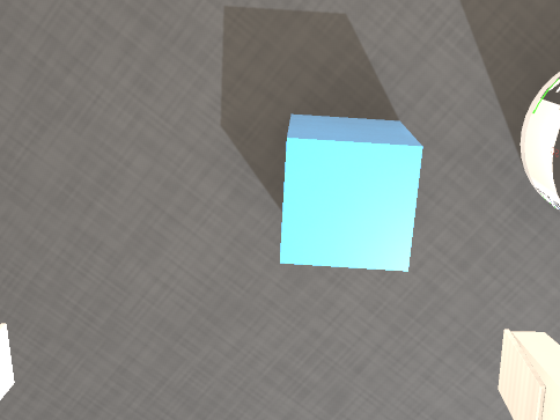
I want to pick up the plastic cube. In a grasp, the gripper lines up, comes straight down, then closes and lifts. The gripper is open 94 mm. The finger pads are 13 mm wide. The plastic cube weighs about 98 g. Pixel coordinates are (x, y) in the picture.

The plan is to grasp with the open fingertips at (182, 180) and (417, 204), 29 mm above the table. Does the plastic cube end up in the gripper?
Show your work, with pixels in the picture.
Way in: clear.
The fingers overlap it by 19 mm from their tips.
Width at the pads: 47 mm
Once gripped, the pads press on it head-on.
Weight: about 98 g
Center of mass: (344, 186), 3 mm horizontally from the middle of where it's gripped
The pads can hold that.
Answer: Yes.
